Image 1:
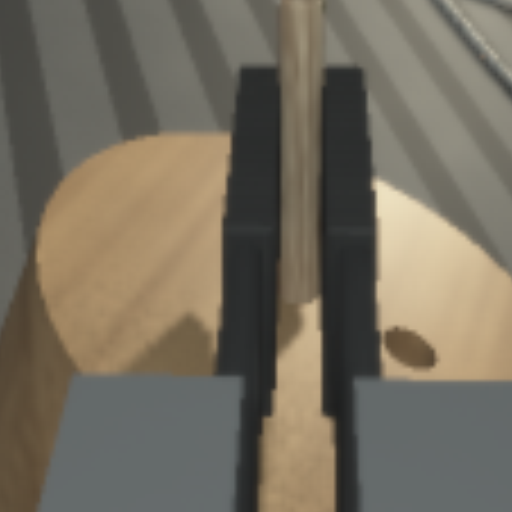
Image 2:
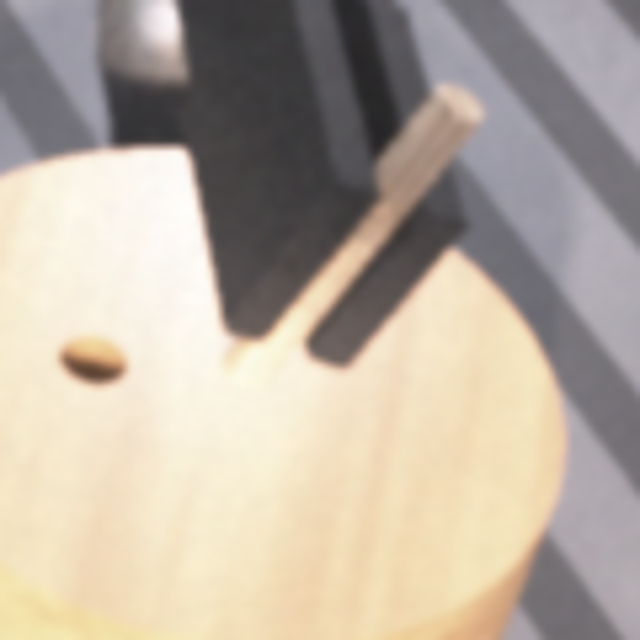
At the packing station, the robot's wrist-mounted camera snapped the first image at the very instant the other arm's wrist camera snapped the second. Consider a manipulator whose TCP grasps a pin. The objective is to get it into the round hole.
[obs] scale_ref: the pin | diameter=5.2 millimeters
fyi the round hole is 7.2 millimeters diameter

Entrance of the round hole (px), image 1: (409, 348)
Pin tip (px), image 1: (299, 293)
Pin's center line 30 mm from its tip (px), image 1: (301, 75)
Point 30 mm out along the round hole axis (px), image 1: (508, 148)
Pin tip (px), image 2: (241, 374)
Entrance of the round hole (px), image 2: (93, 360)
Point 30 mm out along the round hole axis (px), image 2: (141, 145)
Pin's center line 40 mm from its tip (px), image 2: (460, 104)
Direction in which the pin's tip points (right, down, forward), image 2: [-0.37, 0.65, 0.66]
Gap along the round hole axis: 0.9 mm
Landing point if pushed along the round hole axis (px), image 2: (239, 380)
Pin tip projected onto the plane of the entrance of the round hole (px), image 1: (296, 299)
